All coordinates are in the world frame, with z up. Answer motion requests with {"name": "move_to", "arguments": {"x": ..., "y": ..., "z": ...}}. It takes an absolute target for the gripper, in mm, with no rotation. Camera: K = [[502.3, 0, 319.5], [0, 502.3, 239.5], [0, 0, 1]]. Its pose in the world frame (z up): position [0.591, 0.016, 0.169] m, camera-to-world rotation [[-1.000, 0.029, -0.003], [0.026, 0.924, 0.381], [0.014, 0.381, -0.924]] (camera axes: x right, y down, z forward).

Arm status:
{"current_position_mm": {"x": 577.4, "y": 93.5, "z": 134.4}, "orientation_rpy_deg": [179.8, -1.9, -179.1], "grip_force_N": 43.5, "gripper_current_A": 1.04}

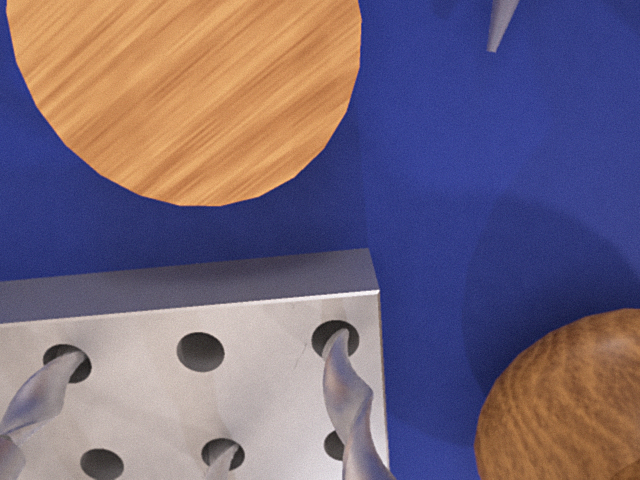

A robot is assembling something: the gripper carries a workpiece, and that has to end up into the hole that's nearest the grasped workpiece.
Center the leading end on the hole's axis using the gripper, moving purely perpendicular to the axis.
{"name": "move_to", "arguments": {"x": 577.3, "y": 93.4, "z": 134.4}}
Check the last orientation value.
[179.8, -1.9, -179.1]
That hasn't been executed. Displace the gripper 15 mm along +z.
{"name": "move_to", "arguments": {"x": 577.4, "y": 93.5, "z": 149.4}}
